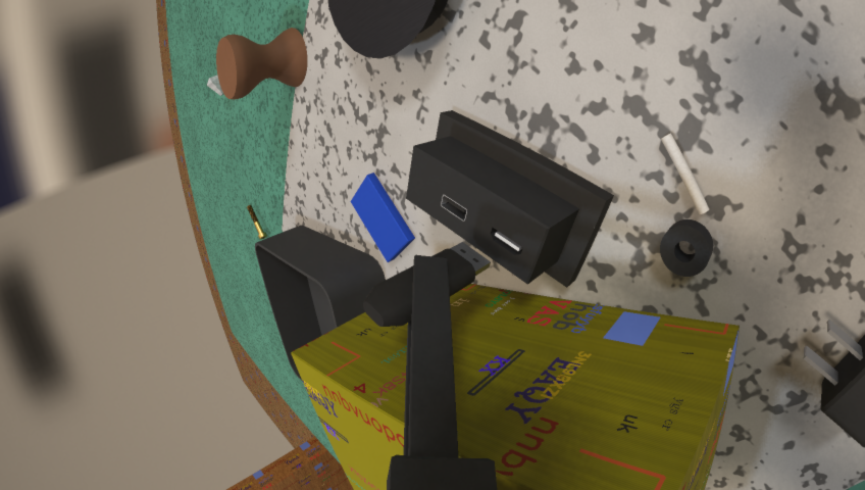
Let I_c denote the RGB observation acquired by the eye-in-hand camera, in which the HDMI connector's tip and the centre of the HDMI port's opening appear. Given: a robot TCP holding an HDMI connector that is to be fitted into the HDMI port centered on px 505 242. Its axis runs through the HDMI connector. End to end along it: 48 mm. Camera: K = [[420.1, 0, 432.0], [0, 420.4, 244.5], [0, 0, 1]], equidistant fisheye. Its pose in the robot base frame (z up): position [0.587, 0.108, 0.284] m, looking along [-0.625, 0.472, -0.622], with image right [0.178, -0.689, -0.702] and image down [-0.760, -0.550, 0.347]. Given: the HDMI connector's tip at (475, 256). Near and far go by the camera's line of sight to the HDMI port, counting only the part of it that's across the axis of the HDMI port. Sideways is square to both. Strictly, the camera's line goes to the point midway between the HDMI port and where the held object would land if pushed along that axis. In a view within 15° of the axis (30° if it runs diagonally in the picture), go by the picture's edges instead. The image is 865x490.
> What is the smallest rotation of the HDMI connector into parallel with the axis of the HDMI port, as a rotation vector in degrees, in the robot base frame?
[0, 0, 0]
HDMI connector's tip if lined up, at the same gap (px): (495, 248)
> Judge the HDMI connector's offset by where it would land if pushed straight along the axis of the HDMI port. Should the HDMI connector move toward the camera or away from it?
toward
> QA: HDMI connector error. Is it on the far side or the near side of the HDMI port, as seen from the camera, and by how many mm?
Far side, 10.7 mm
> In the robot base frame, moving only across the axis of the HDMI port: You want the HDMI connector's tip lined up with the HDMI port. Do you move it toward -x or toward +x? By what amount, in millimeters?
+x, 8.5 mm
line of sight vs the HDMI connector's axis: 47°
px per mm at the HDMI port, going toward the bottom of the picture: 2.8
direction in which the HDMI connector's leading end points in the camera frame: [0.70, -0.35, 0.62]
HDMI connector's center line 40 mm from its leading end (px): (393, 302)
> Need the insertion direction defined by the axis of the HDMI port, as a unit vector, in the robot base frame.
[0.00, 0.00, -1.00]
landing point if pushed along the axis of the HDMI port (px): (486, 250)
